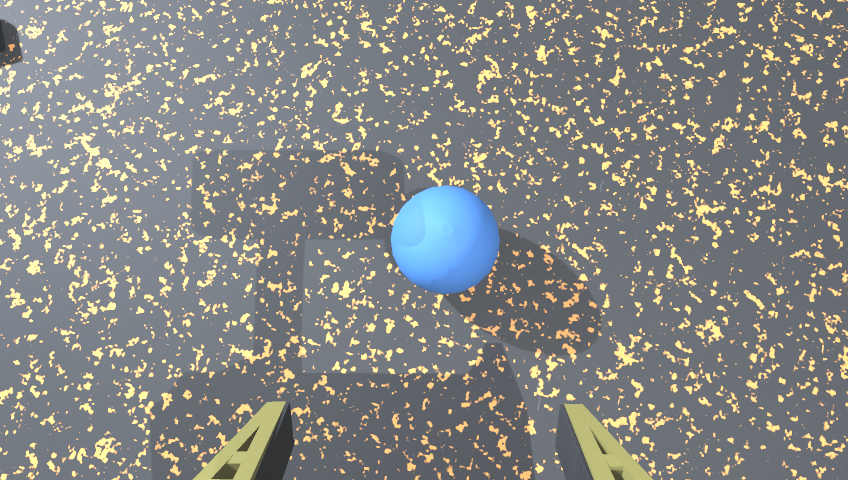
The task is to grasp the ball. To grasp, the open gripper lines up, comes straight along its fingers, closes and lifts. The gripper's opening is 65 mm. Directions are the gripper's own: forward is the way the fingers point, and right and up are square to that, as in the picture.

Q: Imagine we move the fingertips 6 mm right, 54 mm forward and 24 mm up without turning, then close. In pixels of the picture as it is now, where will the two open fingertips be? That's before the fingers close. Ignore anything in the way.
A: [345, 253] and [542, 254]

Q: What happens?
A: It's held firmly, and lifts cleanly.

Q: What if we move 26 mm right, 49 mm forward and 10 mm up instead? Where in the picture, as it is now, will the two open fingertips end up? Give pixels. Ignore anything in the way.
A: [407, 298] and [604, 299]
